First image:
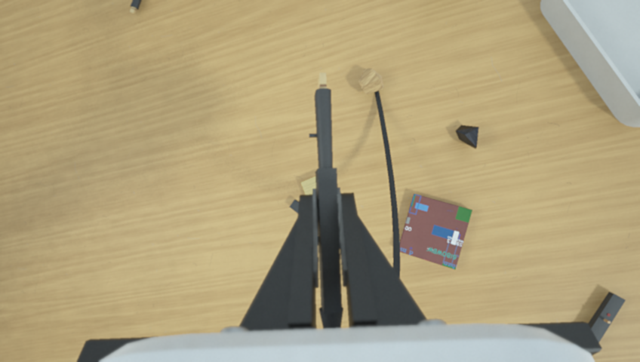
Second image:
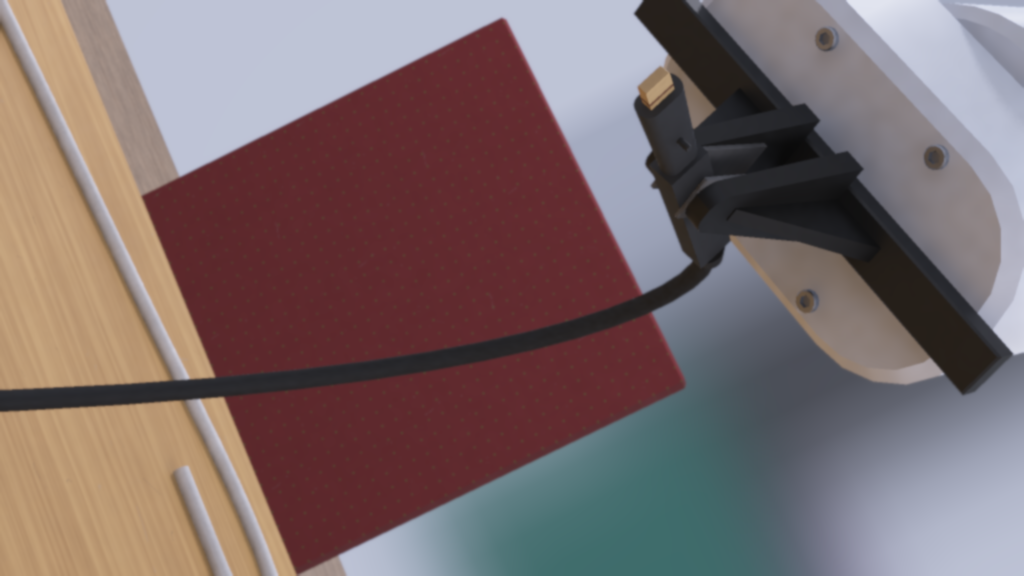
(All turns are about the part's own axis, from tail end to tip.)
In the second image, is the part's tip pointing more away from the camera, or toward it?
toward
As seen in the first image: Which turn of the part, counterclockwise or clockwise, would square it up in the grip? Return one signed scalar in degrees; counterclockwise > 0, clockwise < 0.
7
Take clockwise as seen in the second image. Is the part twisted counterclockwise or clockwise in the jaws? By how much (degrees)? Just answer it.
counterclockwise, 7 degrees
